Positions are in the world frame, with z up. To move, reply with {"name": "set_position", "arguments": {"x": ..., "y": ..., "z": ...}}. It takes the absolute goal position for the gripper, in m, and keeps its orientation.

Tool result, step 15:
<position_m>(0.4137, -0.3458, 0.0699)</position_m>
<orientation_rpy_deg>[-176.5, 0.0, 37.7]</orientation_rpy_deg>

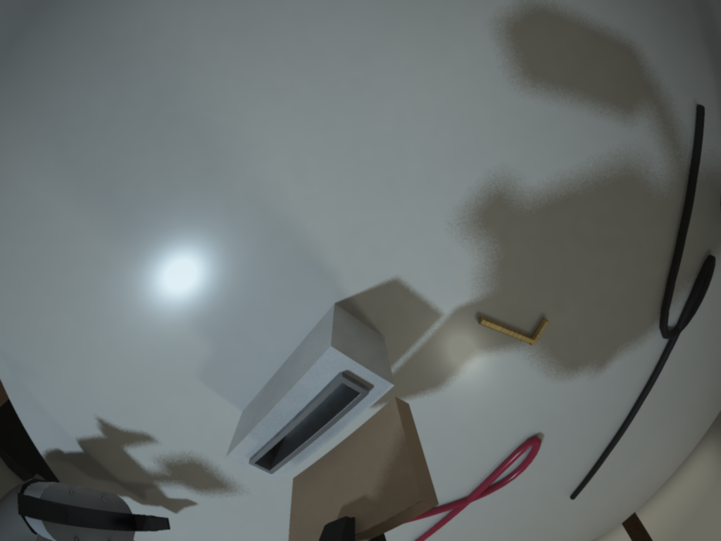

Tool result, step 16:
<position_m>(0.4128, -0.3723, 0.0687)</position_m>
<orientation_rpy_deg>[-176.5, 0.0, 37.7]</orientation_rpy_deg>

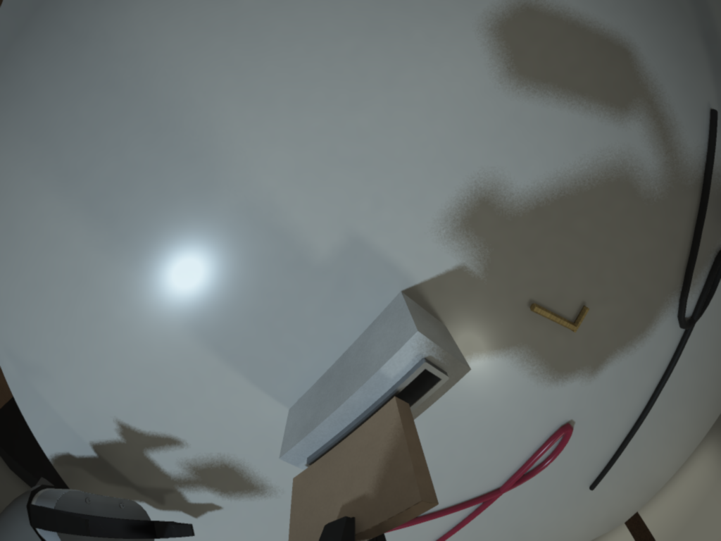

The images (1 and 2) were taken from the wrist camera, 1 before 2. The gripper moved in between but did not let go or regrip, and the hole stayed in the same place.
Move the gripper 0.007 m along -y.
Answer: {"name": "set_position", "arguments": {"x": 0.4128, "y": -0.3793, "z": 0.0687}}
